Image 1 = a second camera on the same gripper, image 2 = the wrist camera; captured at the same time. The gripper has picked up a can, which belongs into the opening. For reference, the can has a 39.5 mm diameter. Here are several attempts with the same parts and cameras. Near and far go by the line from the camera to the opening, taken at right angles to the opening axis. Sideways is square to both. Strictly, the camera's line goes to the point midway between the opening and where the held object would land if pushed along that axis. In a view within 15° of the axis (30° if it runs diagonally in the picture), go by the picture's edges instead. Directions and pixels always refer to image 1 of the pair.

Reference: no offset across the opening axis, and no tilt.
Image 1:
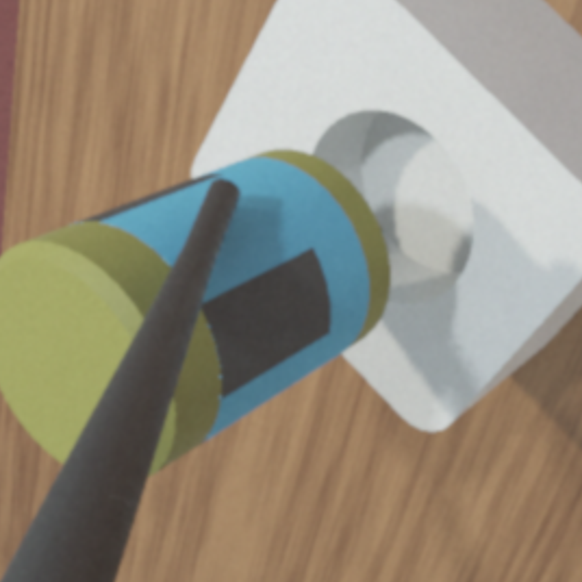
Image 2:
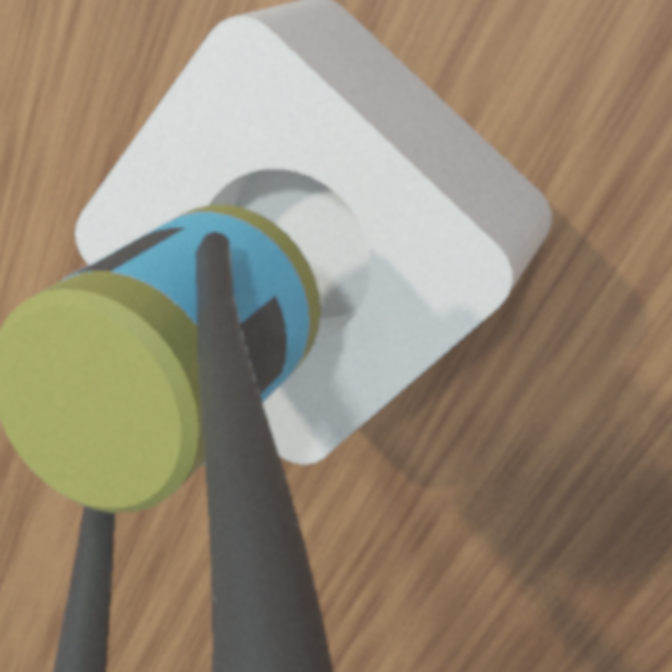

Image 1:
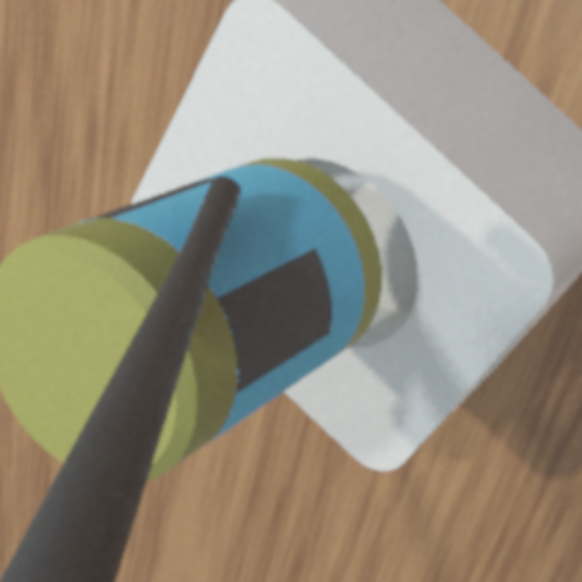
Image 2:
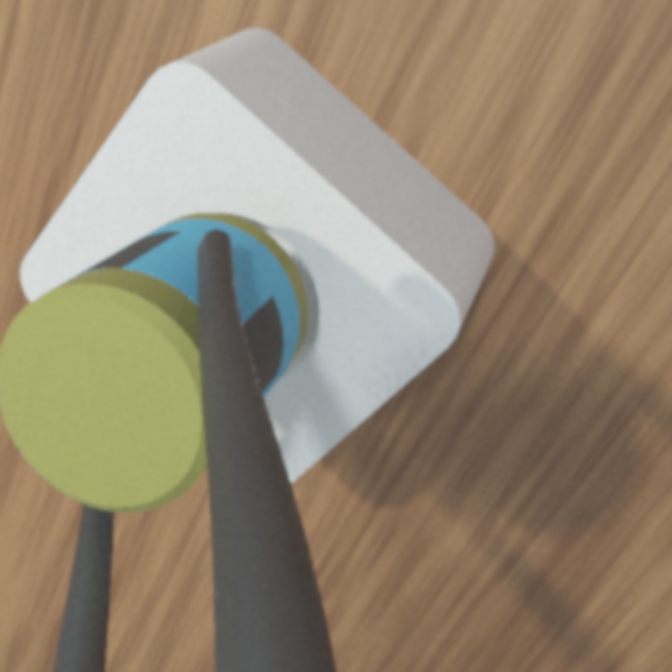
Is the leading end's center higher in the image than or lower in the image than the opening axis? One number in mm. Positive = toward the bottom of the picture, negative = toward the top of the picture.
-3.3
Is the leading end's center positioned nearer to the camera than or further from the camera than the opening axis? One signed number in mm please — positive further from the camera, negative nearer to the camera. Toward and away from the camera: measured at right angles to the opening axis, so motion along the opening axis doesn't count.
-6.0
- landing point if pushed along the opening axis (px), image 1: (339, 230)

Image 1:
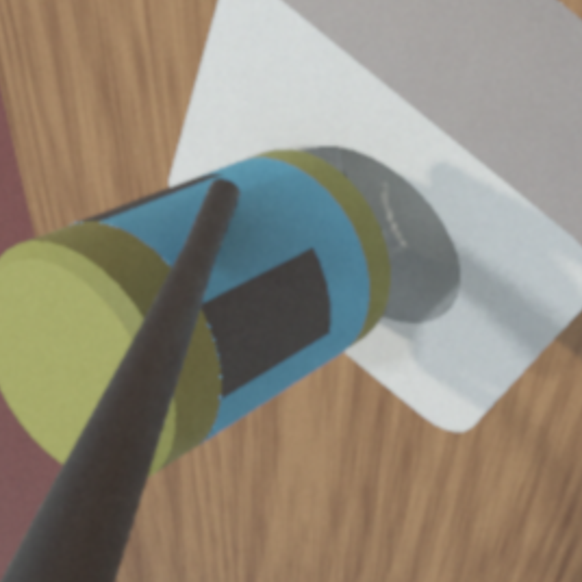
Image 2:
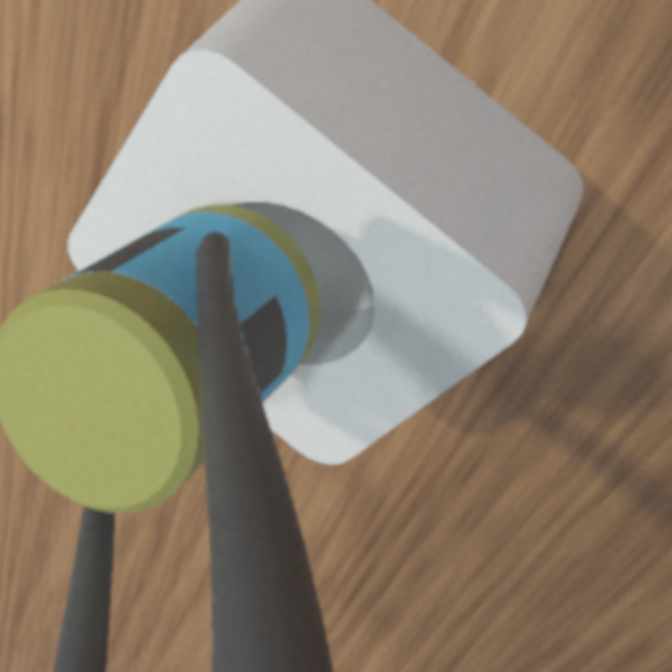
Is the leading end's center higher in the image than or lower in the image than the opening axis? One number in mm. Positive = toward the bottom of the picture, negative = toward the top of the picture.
-6.4
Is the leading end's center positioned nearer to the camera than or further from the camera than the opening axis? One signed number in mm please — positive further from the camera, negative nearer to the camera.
2.1
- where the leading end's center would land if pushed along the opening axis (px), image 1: (340, 219)

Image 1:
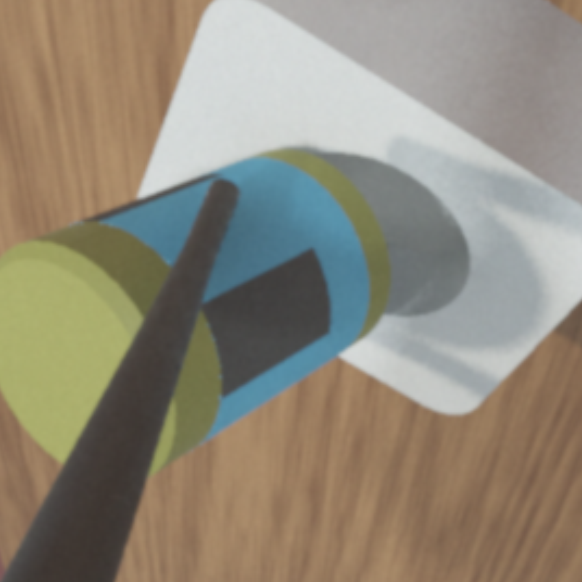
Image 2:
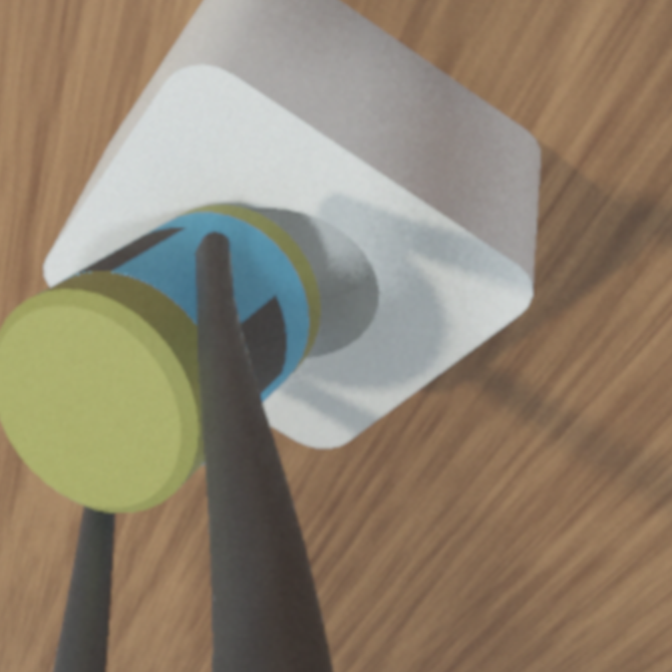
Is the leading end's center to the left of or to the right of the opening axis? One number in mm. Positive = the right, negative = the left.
-8.5
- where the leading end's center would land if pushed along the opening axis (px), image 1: (327, 220)

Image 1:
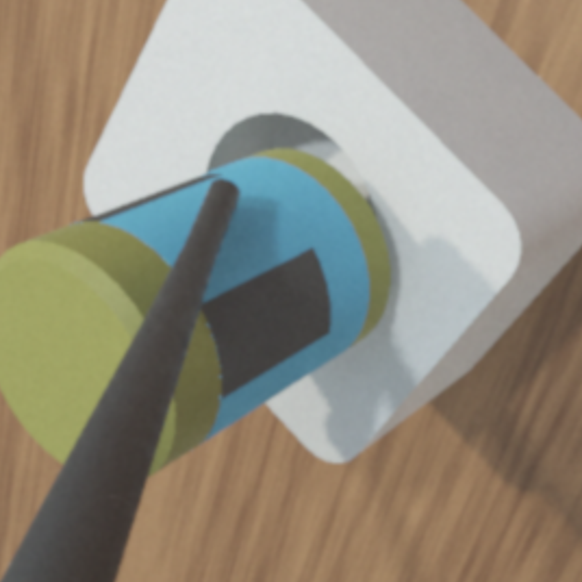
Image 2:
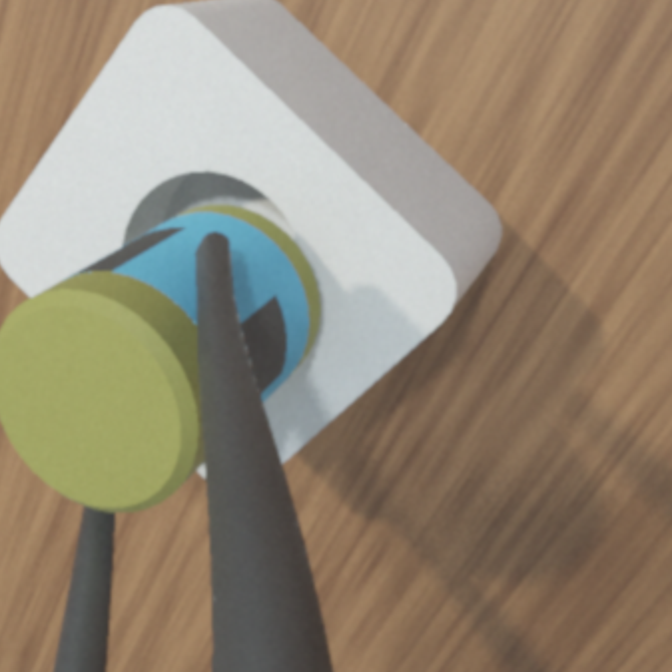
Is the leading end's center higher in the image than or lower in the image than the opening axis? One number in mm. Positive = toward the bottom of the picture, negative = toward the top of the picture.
6.3
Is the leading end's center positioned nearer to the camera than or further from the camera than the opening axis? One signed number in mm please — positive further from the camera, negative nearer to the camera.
-3.4
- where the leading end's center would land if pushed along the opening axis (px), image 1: (314, 246)
